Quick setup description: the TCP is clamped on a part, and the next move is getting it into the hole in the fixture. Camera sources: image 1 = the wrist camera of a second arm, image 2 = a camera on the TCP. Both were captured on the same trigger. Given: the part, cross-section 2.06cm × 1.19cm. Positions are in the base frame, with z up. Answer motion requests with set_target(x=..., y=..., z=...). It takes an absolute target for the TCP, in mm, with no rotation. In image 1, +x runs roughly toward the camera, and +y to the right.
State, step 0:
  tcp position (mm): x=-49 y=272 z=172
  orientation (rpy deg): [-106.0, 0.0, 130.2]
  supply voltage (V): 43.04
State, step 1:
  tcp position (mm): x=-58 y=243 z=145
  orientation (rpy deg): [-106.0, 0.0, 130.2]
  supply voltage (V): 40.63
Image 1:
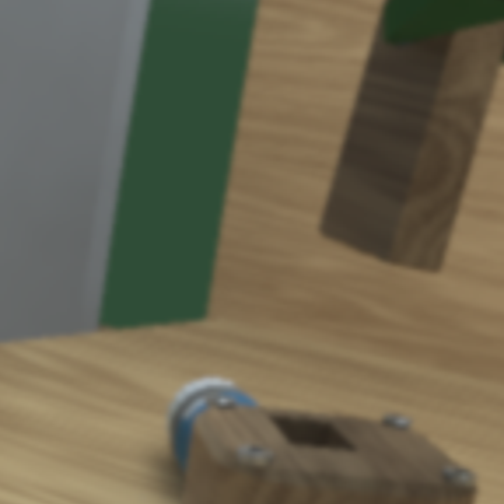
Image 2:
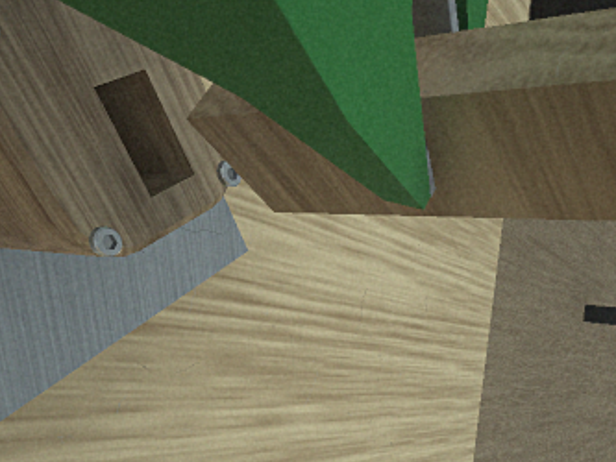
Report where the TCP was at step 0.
x=-49 y=272 z=172
